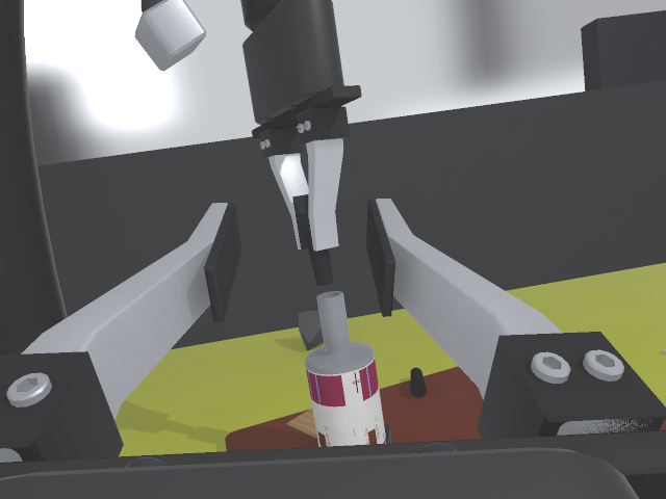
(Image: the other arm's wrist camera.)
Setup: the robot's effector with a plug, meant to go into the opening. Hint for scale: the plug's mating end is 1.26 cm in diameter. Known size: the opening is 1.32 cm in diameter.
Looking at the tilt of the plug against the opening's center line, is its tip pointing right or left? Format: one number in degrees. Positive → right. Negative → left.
3
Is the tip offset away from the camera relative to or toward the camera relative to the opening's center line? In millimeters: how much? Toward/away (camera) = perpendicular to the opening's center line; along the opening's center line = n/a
Hard to tell from this view: somewhere between 5.0 mm toward and 7.0 mm away. A closer look or another angle would help.
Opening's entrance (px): (329, 294)
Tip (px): (325, 284)
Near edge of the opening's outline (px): (330, 297)
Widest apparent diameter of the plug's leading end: 17 px
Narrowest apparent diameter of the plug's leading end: 2 px
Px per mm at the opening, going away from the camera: 0.4
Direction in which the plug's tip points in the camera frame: [0.19, 0.98, 0.05]
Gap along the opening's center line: 7.2 mm
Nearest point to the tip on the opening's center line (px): (328, 284)
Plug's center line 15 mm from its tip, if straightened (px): (321, 261)
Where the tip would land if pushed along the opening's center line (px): (326, 294)
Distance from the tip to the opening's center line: 2.5 mm
